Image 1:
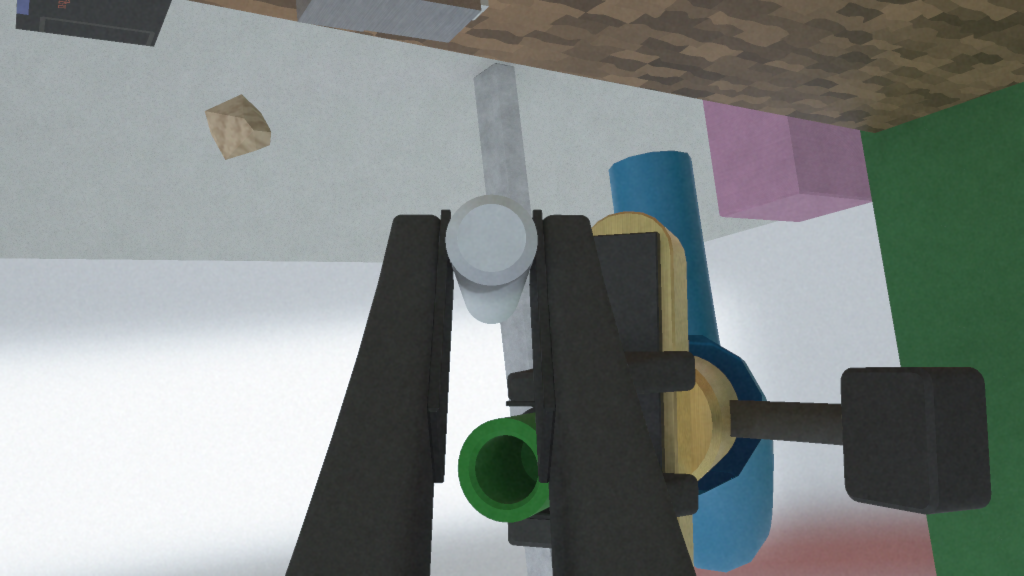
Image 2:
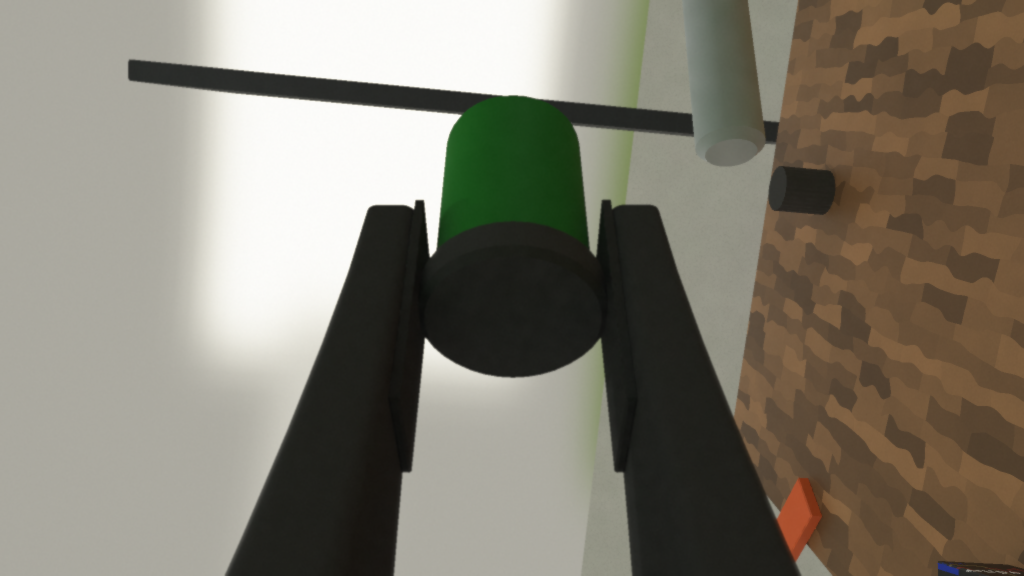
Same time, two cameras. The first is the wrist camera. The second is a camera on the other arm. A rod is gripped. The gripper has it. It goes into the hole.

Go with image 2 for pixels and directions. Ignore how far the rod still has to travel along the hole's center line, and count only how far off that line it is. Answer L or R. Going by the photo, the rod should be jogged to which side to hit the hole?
L
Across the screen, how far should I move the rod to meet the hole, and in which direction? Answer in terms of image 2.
31.4 mm to the left
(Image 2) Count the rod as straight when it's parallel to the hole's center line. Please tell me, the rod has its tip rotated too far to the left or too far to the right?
Too far to the left.
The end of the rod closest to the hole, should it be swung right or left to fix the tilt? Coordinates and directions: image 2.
It should be swung right.
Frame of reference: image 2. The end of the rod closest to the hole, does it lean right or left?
It leans left.
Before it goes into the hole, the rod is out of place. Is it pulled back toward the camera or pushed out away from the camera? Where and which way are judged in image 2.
Pushed out
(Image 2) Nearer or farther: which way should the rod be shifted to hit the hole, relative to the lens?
Nearer
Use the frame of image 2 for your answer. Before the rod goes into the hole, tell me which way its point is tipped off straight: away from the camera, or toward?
Away
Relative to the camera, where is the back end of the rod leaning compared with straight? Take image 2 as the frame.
Toward the camera
